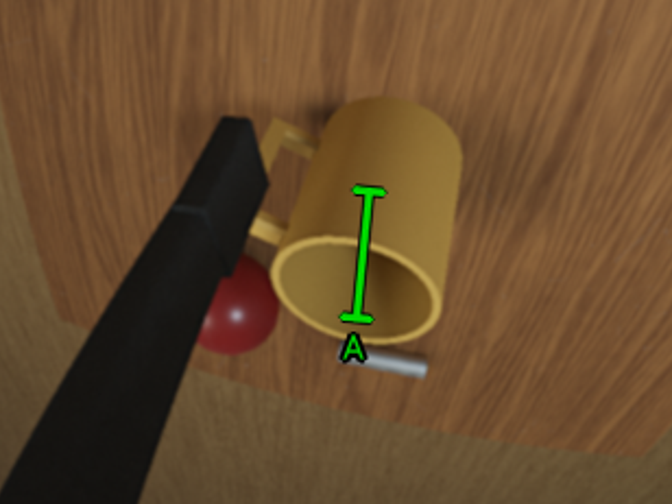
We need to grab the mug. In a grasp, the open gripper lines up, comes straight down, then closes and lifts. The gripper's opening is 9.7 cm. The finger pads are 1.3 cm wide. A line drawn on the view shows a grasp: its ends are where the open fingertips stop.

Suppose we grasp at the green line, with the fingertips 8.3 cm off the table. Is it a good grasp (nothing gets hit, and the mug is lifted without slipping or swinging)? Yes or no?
Yes
